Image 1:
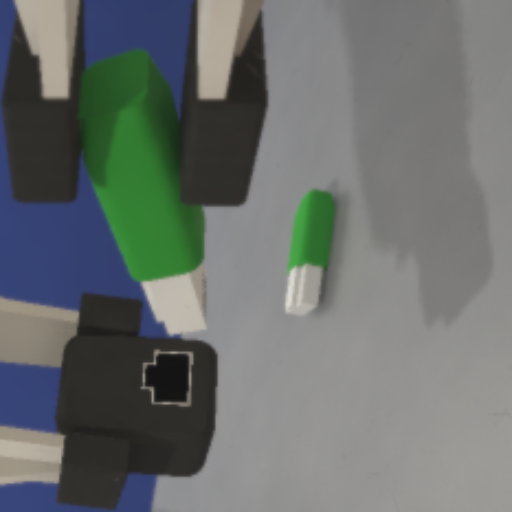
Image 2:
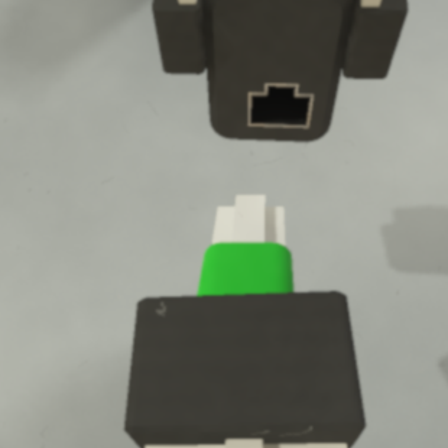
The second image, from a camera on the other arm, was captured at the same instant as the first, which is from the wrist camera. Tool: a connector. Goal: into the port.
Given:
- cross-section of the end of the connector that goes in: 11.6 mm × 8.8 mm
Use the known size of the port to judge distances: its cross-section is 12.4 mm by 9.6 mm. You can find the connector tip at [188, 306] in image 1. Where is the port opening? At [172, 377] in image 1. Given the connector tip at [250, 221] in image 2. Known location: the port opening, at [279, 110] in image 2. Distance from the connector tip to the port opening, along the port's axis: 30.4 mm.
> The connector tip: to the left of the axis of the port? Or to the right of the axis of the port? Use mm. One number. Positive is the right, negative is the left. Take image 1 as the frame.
+0.8
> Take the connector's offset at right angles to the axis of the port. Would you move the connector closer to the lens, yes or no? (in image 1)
No
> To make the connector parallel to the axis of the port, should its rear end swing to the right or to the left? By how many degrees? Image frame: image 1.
right, 19°
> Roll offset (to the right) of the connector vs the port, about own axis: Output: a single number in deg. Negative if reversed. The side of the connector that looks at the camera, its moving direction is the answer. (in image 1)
+2
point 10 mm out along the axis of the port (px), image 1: [176, 351]
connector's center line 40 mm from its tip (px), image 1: [122, 110]
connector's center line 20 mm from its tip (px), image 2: [246, 291]
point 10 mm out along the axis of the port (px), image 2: [277, 143]
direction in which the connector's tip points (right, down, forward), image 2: [0.08, -0.66, 0.75]
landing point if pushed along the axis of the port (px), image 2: [259, 111]
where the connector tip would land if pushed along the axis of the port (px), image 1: [172, 394]
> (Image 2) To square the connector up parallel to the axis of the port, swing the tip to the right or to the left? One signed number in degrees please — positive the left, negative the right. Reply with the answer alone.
-1
